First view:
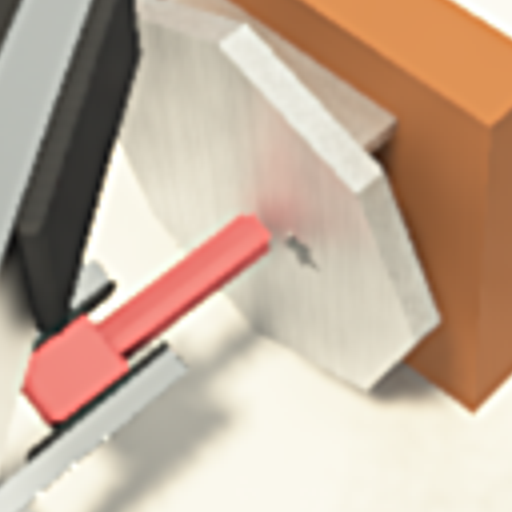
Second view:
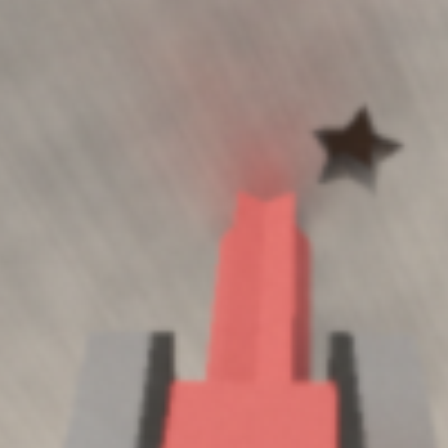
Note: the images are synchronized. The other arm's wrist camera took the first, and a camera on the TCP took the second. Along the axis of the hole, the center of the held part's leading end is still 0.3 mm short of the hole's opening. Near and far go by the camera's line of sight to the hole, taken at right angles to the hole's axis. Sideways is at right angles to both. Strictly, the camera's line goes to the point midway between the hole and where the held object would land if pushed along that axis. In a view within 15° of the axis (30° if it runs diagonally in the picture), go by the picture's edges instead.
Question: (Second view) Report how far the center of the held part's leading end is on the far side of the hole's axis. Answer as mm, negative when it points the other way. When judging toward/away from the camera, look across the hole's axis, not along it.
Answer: +7
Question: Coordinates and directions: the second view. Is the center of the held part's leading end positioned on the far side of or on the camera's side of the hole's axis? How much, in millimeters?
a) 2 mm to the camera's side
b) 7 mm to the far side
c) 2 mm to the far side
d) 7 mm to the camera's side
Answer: b
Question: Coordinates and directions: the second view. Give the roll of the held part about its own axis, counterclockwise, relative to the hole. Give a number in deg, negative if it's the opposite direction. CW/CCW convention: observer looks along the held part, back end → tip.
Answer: -26
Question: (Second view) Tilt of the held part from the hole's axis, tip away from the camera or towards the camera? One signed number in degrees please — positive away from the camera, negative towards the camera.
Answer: -1
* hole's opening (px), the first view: [300, 251]
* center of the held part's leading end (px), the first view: [257, 230]
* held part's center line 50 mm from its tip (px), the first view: [55, 384]
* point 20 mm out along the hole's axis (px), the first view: [223, 316]
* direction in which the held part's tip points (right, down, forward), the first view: [0.69, -0.50, 0.52]
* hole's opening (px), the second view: [354, 151]
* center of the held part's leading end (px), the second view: [265, 226]
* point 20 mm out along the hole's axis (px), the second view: [368, 238]
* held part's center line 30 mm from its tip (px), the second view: [257, 385]
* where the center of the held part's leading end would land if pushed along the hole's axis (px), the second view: [265, 225]
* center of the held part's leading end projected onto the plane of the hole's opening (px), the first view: [259, 229]
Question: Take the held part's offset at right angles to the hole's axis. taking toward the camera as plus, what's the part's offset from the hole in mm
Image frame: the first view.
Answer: -9 mm
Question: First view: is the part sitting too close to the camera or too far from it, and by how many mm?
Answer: too far from the camera, 9 mm
